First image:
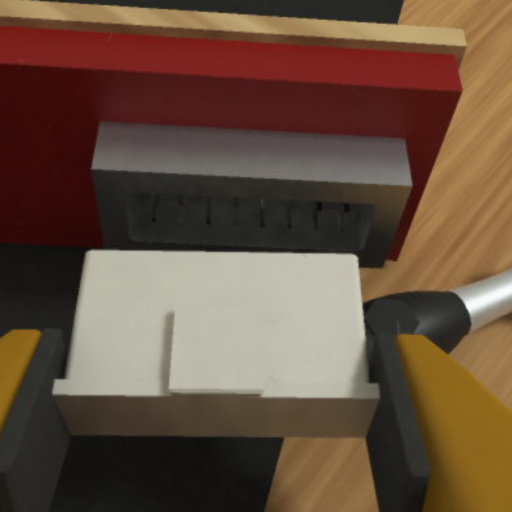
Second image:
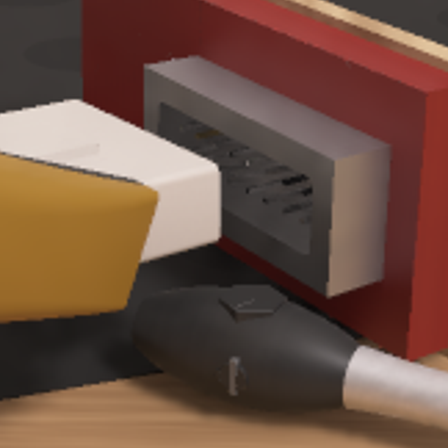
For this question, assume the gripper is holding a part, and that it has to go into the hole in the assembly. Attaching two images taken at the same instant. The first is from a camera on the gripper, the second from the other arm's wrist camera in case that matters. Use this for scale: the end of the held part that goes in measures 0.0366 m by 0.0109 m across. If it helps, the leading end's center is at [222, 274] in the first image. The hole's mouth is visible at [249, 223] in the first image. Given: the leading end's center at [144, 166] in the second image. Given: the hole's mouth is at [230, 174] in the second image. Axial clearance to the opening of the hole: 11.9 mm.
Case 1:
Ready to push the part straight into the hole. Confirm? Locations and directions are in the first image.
No. Turn the part 3° clockwise, as seen from its rear end. Move the part 3.8 mm right and 2.7 mm away from the camera. Then push it straight in.
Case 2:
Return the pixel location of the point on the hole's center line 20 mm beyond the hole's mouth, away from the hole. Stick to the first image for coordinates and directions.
[248, 334]
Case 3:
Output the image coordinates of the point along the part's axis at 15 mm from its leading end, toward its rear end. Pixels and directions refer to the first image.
[219, 368]
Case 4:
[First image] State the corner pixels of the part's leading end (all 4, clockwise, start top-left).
[84, 248], [358, 252], [348, 298], [97, 295]
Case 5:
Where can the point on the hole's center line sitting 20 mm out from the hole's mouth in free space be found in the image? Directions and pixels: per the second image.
[107, 205]
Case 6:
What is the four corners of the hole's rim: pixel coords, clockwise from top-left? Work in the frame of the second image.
[158, 99], [313, 179], [309, 257], [158, 170]
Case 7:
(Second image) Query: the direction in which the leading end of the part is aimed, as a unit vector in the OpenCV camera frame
[0.77, -0.20, 0.60]
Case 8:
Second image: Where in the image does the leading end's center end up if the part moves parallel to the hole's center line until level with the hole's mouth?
[214, 149]
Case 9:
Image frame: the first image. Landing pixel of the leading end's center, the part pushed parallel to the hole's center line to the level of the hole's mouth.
[224, 210]
